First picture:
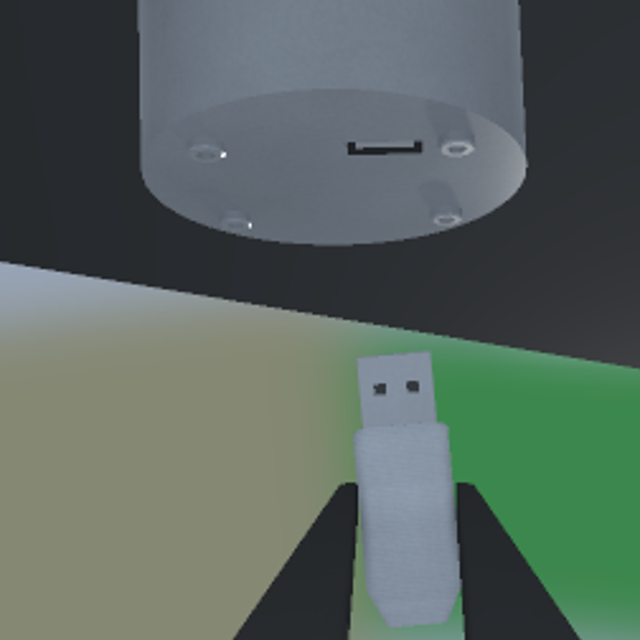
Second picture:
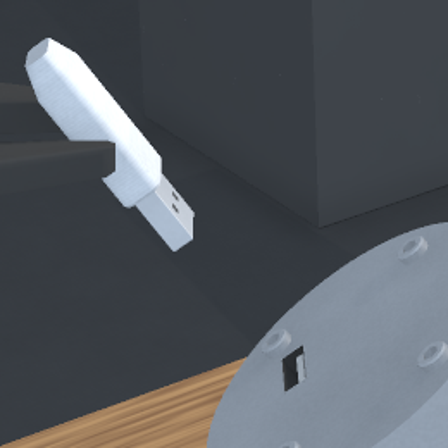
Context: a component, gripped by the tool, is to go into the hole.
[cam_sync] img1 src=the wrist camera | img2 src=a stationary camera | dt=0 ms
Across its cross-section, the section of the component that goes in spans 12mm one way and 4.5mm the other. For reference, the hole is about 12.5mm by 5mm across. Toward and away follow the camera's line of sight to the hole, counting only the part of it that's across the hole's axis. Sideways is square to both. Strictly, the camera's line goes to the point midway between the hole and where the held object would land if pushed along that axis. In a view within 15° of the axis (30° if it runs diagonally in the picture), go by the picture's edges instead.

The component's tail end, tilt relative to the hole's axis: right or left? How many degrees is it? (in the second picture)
1 degree right
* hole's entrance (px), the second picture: (294,368)
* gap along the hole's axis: 35.0 mm
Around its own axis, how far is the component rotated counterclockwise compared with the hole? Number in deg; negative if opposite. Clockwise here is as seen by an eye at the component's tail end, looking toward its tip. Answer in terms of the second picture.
1
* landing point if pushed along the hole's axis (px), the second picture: (297,365)
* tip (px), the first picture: (393,356)
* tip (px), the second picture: (184,232)
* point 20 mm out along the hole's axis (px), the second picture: (230,293)
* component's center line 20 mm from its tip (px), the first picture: (404,477)
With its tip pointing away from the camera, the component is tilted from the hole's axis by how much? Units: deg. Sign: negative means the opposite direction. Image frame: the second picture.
-3
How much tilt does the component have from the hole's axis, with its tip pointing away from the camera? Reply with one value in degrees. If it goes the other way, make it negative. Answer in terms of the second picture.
-3
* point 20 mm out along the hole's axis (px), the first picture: (389,265)
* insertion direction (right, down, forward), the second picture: [0.57, 0.76, 0.31]
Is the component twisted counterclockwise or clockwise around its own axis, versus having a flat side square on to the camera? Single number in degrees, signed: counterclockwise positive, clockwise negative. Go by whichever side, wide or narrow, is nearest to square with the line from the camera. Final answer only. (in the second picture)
-15
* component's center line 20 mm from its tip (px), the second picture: (117,151)
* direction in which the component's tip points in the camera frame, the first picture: [-0.09, -0.99, 0.09]
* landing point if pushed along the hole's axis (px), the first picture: (385,149)
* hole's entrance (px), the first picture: (385,147)
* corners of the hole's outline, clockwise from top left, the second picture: (281,359), (303,344), (306,378), (284,392)
